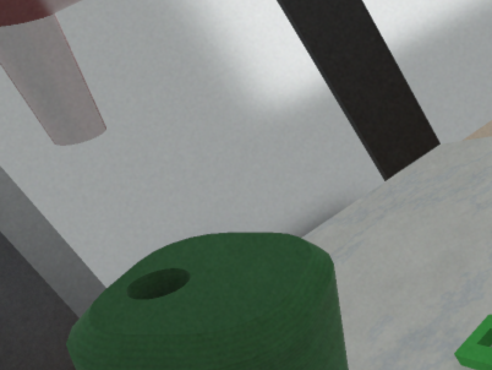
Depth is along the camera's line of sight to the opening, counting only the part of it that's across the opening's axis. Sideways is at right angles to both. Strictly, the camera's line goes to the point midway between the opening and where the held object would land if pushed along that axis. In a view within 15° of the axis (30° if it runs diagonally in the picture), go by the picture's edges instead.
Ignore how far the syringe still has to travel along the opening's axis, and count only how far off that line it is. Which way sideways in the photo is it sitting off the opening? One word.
left
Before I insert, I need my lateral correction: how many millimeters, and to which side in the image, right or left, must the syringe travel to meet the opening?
1.9 mm, right
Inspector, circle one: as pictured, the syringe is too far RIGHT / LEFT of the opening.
Left
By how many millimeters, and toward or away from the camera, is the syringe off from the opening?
2.3 mm toward the camera.
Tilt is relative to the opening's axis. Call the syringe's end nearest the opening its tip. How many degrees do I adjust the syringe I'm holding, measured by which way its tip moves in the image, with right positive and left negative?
-8.8°
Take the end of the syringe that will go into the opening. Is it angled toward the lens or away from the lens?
Away from the lens
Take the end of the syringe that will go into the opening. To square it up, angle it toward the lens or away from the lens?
Toward the lens
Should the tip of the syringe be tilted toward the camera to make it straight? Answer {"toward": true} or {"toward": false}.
{"toward": true}
